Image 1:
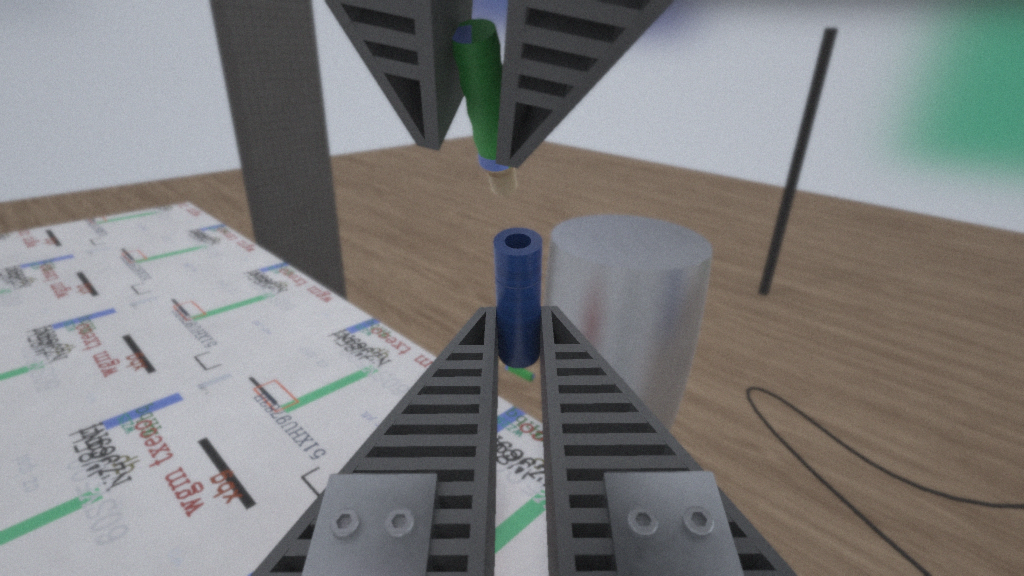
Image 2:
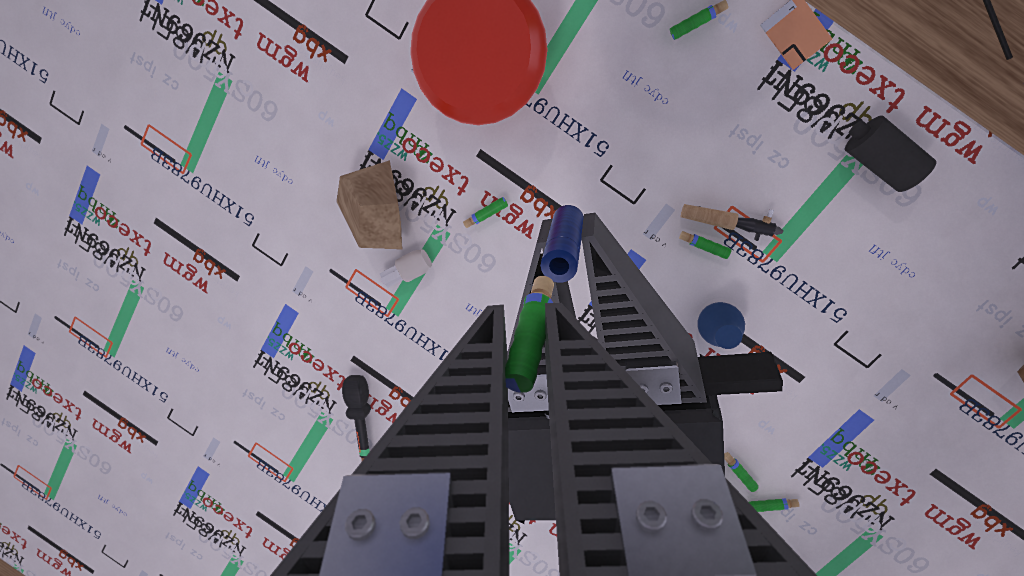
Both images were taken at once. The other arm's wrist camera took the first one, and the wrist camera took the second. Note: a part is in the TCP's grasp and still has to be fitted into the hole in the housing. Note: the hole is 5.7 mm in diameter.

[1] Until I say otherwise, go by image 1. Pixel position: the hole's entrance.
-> [517, 240]
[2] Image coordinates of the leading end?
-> [504, 186]
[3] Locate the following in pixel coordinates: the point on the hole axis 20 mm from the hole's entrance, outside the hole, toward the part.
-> [516, 153]
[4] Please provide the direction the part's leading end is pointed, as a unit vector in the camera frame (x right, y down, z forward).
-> [0.14, 0.58, 0.80]
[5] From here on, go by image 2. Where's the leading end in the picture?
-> [544, 282]
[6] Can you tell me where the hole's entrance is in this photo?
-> [559, 266]
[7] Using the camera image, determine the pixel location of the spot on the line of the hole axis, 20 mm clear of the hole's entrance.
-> [551, 302]
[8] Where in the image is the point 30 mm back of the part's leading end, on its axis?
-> [519, 375]
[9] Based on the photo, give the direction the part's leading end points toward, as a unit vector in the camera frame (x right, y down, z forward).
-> [0.22, -0.70, 0.68]
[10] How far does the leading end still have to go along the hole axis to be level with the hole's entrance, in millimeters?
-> 12 mm
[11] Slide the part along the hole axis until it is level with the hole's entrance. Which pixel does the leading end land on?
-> [549, 262]
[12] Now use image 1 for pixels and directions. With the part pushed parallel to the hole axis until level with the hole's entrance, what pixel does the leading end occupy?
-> [505, 236]
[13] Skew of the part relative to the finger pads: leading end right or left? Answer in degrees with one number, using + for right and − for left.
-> 14
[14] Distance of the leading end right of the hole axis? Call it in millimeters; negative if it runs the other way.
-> -3
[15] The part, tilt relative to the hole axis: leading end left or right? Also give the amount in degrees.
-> right, 7°
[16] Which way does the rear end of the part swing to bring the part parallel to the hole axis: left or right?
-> right
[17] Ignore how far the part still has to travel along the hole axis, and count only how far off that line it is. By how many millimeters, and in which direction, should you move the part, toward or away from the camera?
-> 2 mm toward the camera
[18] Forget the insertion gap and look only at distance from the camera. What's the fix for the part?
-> Move it toward the camera.
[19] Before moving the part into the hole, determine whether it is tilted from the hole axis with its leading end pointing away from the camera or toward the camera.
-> away
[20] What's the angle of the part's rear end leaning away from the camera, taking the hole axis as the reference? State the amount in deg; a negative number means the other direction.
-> -14
